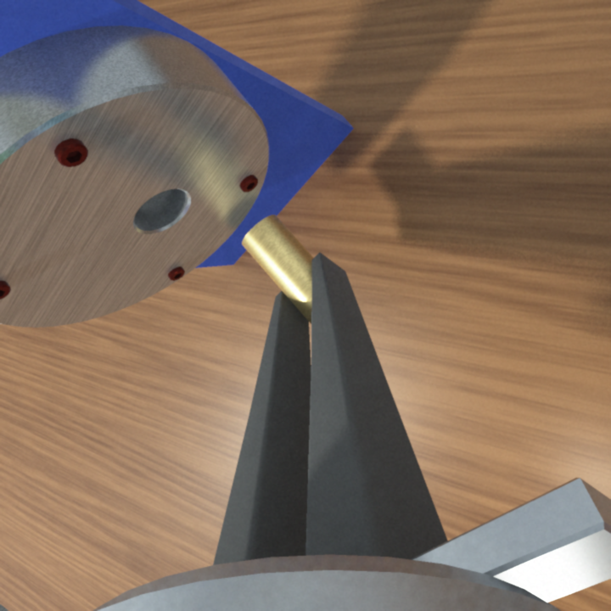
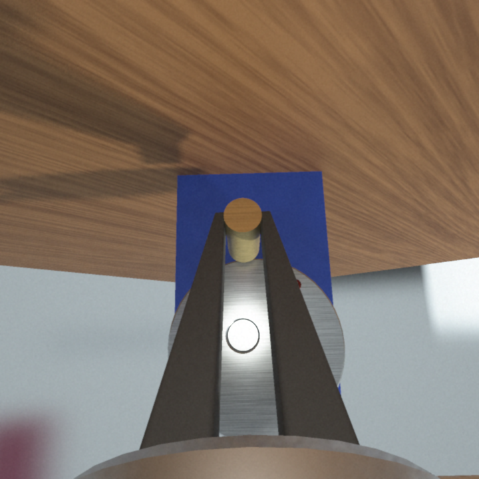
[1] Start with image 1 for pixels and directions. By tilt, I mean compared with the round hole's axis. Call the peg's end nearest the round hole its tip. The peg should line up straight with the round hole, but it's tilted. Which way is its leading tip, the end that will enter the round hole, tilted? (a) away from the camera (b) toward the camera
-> b
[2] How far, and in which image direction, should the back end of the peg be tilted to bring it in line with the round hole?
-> 4° to the left
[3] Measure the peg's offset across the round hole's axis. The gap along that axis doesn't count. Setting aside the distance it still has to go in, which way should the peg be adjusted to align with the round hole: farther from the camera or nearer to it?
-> Nearer
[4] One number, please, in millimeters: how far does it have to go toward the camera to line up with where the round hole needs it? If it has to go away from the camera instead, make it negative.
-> +38.2 mm
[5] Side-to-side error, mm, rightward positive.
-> 20.1 mm
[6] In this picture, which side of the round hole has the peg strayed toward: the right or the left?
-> It has strayed toward the right.
